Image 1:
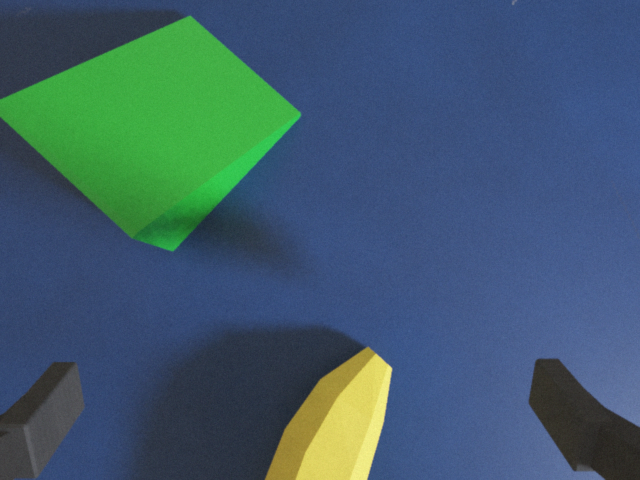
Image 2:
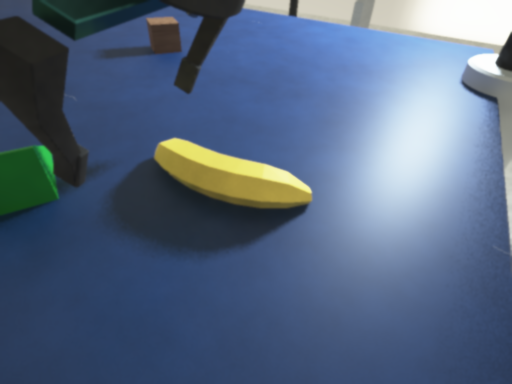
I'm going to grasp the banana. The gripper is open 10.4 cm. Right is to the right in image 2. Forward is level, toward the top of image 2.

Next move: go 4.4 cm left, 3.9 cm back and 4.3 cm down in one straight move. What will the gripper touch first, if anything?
The table
